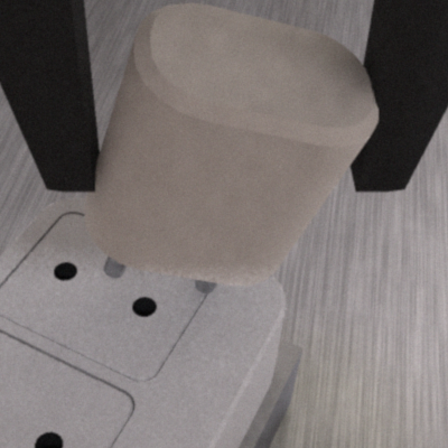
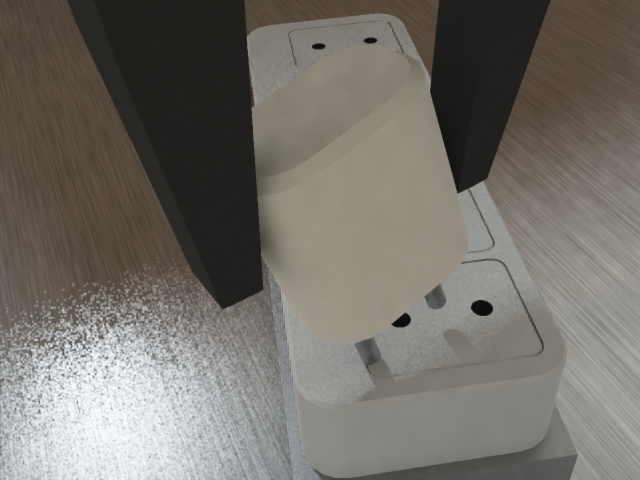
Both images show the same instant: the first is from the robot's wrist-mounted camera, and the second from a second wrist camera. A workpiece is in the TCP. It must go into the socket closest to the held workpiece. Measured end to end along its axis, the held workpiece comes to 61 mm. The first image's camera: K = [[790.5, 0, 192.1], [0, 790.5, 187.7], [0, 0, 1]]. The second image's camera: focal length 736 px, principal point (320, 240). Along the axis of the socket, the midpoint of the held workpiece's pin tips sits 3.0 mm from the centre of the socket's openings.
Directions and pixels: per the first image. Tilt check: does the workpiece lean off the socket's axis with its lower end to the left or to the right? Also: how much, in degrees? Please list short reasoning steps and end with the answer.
Lower end at (159, 278)
50 mm back along its center line: (239, 115)
If it were straight, that would be at (158, 82)
The difference has a component of 77.0 px to the right
At about 6.33 px/mm, that's 77.0 / 6.33 = 12.2 mm
Its tail end leans asin(12.2 / 50) = 14° that way, so its lower end points to the left
Final answer: 14° left

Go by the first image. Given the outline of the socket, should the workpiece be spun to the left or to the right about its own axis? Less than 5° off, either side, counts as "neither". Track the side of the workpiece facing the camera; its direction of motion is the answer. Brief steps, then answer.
Across its lower end, its midline runs from (103, 268) to (213, 287)
Matched to the socket, that would run from (111, 247) to (207, 308)
So it's rolled about 27° to the right
Final answer: Left

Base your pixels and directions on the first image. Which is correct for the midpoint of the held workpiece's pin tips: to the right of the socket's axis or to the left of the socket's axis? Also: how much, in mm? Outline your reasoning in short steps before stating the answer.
Lower end at (159, 278), socket at (104, 288)
Gap along the axis ≈ 3.0 mm
Pushed straight in, it lands at (159, 287)
Its miss has a component of 55.3 px to the right
Scale that way ≈ 4.87 px/mm
Offset = 55.3 / 4.87 = 11.4 mm
Final answer: 11.4 mm right

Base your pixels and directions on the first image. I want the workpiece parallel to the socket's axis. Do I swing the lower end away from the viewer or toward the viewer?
Toward
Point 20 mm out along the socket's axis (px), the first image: (98, 223)
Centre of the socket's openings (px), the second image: (441, 313)
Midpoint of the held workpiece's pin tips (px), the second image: (404, 329)
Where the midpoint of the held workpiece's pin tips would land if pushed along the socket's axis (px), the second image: (404, 338)

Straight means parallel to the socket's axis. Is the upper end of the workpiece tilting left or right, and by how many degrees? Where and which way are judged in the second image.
Left, 15 degrees

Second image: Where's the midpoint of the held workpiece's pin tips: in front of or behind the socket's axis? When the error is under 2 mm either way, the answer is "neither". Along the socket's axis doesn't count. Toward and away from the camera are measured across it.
In front

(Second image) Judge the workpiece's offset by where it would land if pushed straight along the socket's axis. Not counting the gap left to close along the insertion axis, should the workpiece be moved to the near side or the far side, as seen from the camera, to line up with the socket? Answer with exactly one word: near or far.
far
